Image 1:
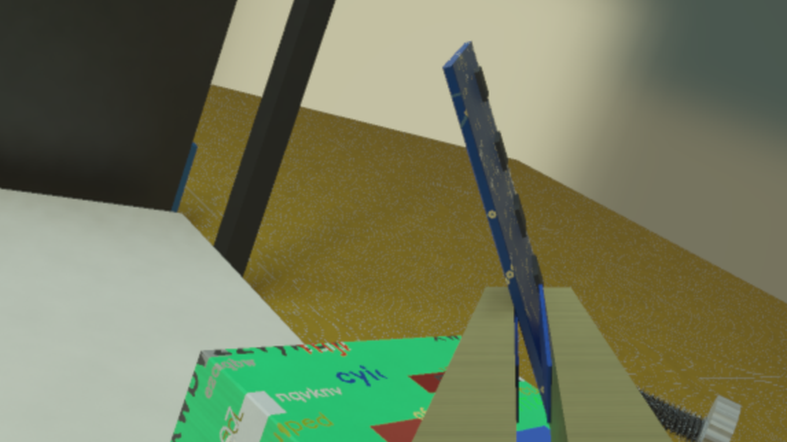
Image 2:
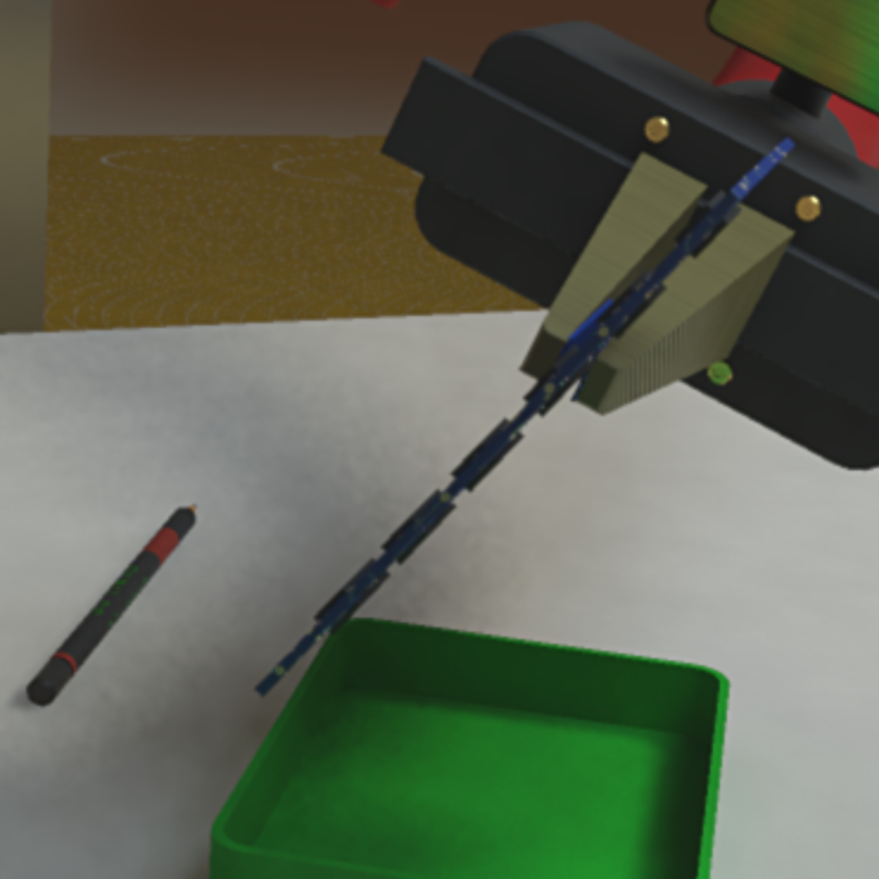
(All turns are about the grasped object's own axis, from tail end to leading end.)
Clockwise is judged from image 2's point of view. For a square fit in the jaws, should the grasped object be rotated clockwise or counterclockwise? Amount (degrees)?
counterclockwise, 16 deg
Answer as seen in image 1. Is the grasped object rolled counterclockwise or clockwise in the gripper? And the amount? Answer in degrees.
counterclockwise, 16 deg
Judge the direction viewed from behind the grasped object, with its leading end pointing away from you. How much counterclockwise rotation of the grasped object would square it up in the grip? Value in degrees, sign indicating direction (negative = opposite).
-16
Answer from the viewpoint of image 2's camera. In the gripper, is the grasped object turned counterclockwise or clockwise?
clockwise
